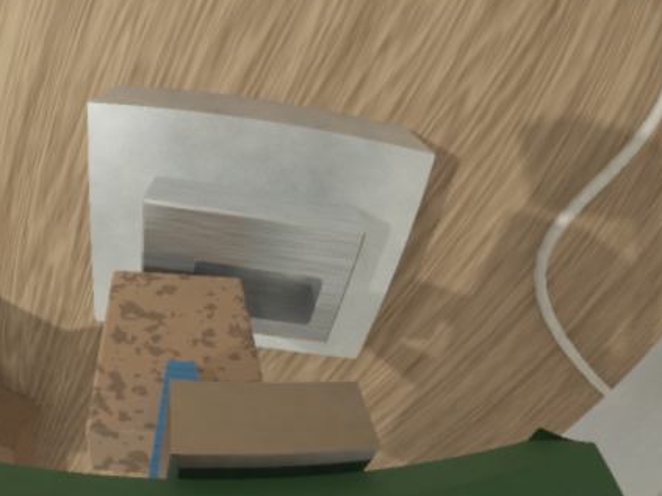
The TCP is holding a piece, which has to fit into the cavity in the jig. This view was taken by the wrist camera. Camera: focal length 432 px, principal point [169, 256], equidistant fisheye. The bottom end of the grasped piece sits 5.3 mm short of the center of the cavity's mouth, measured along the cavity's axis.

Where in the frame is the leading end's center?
[175, 297]

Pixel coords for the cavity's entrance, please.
[255, 294]

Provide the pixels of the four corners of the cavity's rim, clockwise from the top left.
[195, 260], [324, 279], [308, 325], [189, 308]

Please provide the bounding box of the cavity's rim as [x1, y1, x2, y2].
[189, 260, 324, 325]

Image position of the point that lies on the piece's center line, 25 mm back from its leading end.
[176, 356]

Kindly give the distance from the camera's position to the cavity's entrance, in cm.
13.5 cm

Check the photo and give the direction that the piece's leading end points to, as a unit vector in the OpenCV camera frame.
[0.00, -0.54, 0.84]

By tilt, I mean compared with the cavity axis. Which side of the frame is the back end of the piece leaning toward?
Right

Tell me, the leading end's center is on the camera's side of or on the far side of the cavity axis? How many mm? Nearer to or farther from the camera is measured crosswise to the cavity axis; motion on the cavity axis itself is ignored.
far side, 1 mm

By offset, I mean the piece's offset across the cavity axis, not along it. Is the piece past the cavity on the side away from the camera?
Yes

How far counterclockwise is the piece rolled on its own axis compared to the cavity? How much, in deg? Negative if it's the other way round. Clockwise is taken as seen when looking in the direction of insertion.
-0.9

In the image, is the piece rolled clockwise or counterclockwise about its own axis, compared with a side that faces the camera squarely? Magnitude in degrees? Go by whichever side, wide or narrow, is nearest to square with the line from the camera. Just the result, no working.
clockwise, 5.8°
